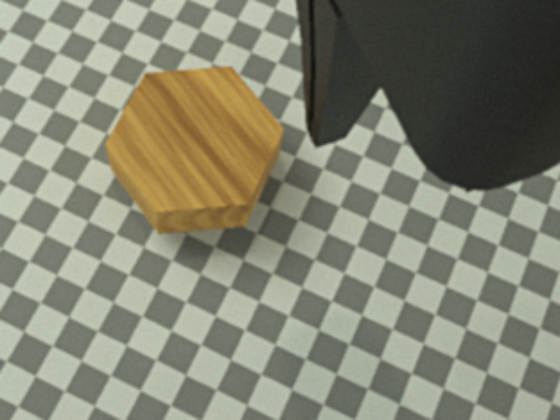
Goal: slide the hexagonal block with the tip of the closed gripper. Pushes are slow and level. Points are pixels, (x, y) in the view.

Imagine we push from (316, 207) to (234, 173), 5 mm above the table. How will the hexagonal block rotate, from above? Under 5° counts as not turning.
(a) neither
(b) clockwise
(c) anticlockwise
a
